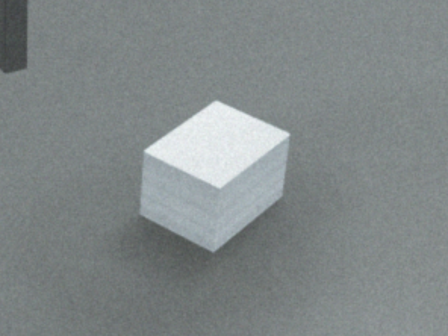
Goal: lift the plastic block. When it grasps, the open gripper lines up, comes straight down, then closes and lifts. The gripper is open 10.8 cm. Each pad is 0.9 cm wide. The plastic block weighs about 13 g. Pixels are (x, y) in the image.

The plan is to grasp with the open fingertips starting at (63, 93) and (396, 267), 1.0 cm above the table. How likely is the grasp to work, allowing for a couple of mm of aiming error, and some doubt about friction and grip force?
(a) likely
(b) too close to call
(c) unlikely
a
